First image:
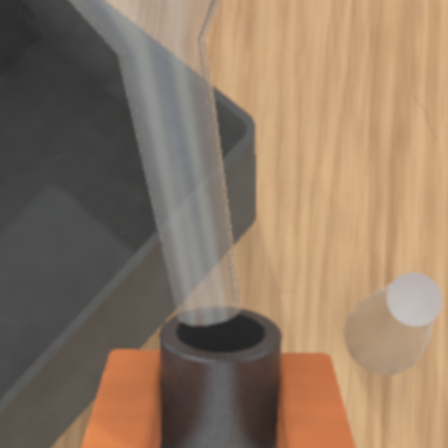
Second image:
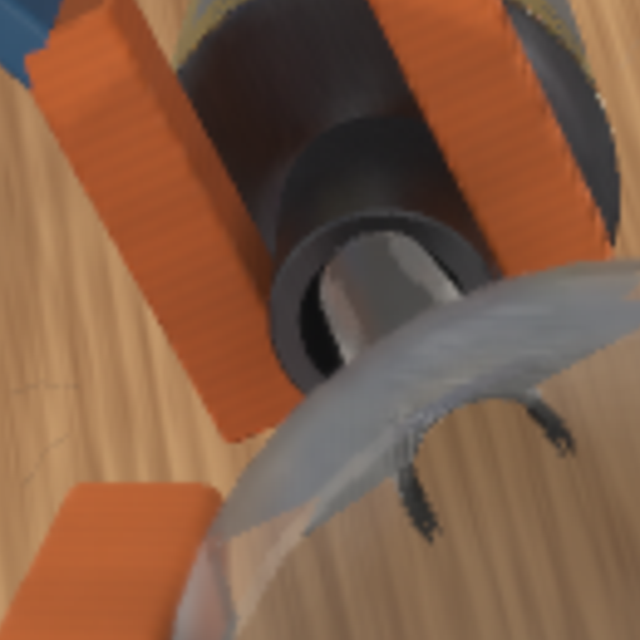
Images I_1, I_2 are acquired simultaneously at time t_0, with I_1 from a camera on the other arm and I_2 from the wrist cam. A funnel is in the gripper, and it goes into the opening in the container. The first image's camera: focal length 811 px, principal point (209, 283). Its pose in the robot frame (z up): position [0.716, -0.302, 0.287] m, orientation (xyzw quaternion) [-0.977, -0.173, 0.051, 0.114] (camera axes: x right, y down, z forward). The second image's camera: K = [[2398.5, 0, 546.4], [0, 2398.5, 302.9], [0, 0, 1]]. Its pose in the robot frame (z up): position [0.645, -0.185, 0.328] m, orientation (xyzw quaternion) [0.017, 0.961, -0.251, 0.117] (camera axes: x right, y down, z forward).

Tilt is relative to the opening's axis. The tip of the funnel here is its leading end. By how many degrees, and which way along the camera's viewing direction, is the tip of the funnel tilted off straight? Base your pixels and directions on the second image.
2° away from the camera
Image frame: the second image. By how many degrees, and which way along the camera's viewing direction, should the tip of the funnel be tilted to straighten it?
2° toward the camera
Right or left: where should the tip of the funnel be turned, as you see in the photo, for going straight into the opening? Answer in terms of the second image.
right
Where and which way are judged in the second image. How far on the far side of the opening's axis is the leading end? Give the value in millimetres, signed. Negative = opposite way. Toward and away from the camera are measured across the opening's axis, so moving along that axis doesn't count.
-5.1
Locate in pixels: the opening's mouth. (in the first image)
(220, 331)
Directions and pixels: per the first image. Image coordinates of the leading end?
(209, 311)
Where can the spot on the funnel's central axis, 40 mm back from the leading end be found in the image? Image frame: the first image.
(160, 40)
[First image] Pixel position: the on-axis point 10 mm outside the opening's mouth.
(221, 273)
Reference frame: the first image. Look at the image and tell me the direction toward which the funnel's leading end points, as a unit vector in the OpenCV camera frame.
[0.17, 0.92, 0.34]
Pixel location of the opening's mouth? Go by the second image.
(384, 321)
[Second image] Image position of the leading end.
(379, 288)
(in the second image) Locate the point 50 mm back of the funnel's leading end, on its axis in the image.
(527, 539)
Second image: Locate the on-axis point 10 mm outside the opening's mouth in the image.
(385, 366)
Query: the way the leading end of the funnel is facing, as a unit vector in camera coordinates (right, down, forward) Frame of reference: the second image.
[-0.25, -0.32, 0.91]
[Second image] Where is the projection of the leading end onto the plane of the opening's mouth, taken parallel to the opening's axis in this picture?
(379, 264)
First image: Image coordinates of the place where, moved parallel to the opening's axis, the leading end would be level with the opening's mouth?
(209, 345)
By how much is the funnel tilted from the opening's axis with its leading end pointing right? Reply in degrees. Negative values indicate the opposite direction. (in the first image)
10
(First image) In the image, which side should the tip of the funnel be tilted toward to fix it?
Left
